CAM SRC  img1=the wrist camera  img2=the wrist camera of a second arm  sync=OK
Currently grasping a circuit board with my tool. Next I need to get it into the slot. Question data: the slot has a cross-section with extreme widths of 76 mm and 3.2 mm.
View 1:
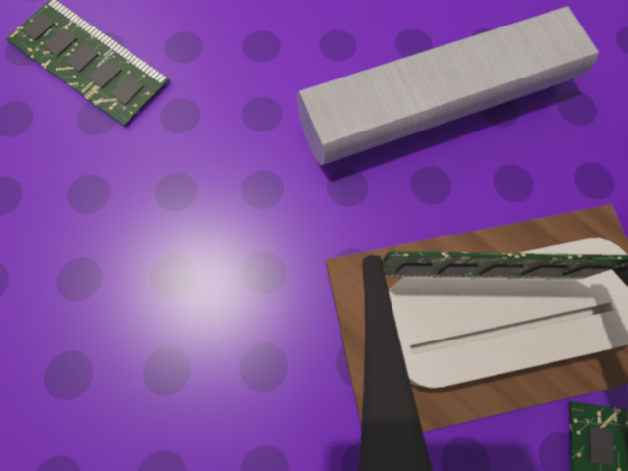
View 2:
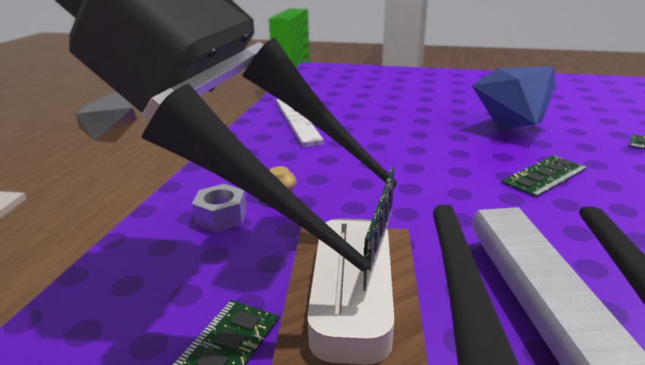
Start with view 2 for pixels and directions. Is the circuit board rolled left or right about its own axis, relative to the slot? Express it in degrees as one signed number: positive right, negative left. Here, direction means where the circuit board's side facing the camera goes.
-12
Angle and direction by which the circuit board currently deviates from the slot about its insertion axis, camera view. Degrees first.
12° clockwise
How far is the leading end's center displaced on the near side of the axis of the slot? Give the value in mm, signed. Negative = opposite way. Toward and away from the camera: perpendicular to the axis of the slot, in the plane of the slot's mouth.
-9.4
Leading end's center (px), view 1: (476, 275)
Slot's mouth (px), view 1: (513, 327)
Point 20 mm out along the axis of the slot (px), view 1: (543, 322)
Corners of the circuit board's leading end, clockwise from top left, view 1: (376, 272), (575, 275), (575, 279), (377, 276)
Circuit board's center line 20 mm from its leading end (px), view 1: (501, 263)
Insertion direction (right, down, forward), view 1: [-0.03, 0.28, 0.96]
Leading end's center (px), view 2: (379, 246)
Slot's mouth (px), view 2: (341, 262)
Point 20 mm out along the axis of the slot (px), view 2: (341, 231)
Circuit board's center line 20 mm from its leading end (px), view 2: (380, 215)
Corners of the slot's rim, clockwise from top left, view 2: (341, 223), (346, 223), (341, 314), (334, 313)
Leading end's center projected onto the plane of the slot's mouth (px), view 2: (378, 253)
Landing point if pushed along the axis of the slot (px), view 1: (472, 278)
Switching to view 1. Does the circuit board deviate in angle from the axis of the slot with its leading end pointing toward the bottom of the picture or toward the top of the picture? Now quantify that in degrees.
0°
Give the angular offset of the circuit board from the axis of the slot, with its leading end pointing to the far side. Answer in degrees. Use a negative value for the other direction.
0
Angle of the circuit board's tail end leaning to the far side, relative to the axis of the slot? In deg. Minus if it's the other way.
0
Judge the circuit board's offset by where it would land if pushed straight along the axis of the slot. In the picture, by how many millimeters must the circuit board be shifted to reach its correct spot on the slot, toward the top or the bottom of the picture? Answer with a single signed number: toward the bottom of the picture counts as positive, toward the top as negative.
+20.9 mm
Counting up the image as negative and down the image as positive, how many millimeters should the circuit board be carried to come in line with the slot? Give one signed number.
+20.9 mm
